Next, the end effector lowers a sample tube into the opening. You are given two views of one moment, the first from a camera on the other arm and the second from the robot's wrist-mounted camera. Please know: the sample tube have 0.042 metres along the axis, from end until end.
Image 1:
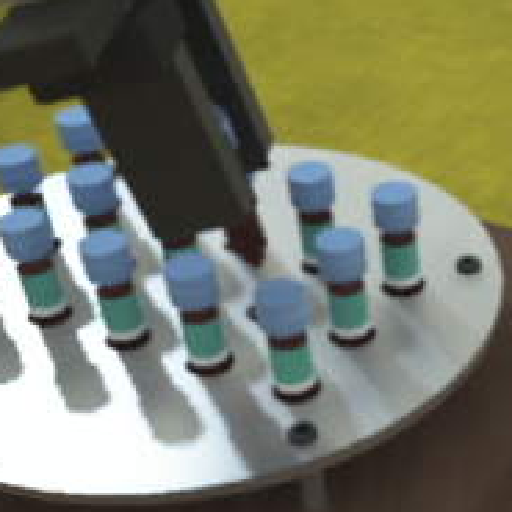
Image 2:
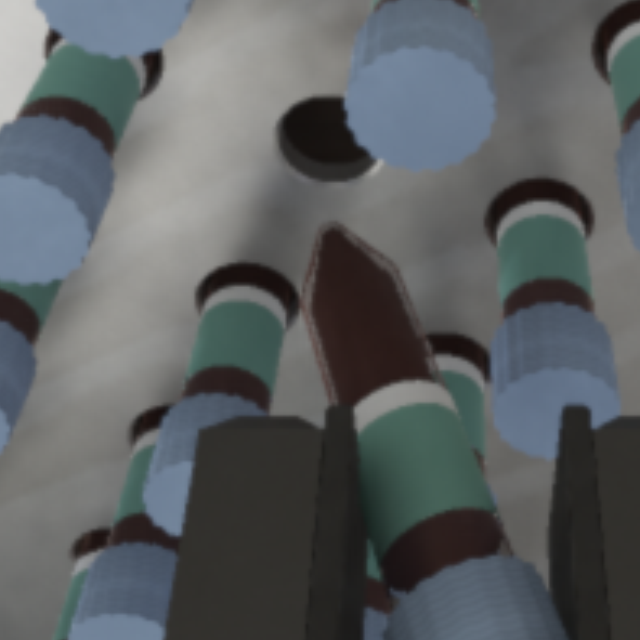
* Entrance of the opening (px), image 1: (268, 310)
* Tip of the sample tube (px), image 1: (258, 266)
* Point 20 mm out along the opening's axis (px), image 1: (254, 231)
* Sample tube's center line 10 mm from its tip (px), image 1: (245, 235)
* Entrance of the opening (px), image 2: (330, 142)
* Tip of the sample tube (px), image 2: (329, 229)
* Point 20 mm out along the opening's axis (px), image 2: (306, 293)
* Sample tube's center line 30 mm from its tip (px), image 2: (439, 541)
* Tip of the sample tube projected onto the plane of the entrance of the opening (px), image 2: (341, 144)
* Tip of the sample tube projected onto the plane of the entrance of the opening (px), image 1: (267, 313)
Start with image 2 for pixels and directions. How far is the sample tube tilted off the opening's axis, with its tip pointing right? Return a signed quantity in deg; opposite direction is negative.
-19.1
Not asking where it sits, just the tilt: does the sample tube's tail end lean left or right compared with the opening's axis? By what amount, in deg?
Right, 19.1 deg
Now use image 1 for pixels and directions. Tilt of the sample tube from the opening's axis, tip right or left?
Right
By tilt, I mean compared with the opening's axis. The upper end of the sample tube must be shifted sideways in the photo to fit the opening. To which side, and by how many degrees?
Right, 8.0°
